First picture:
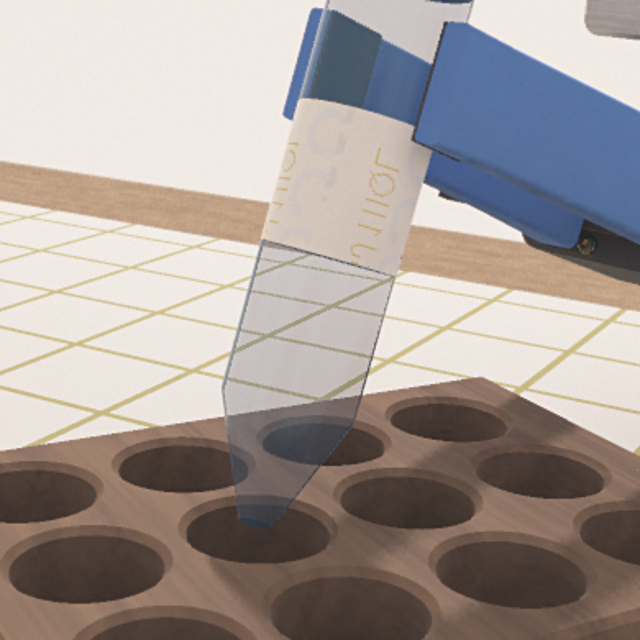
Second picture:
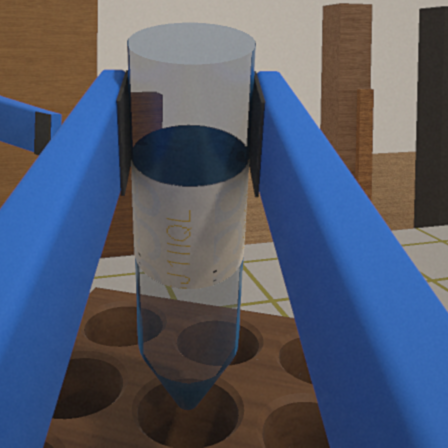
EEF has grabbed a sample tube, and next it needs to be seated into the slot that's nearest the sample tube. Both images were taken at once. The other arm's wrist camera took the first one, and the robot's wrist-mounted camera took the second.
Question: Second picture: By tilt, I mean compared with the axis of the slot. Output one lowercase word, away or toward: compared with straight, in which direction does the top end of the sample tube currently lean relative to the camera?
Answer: toward

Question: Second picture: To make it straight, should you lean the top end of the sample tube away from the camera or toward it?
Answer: away

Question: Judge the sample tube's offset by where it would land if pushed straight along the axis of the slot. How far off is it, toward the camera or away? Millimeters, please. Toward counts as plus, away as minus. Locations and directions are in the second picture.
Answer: -1 mm

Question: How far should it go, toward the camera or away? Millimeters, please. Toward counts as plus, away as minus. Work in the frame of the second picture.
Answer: +1 mm
